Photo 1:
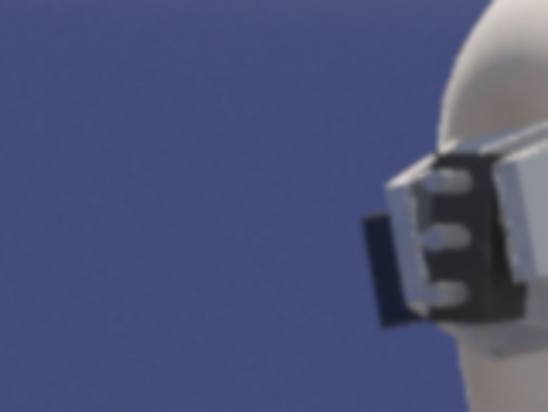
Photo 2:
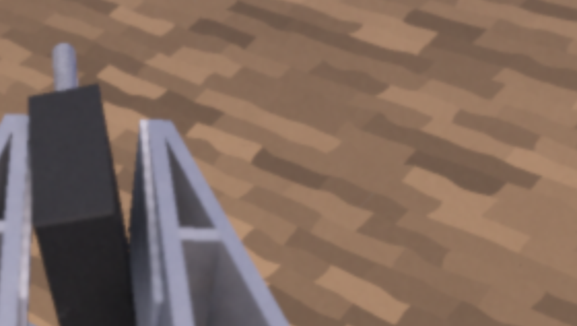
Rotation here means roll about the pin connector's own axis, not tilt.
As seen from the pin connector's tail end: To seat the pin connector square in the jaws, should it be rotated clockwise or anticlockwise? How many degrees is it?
Clockwise, 13°
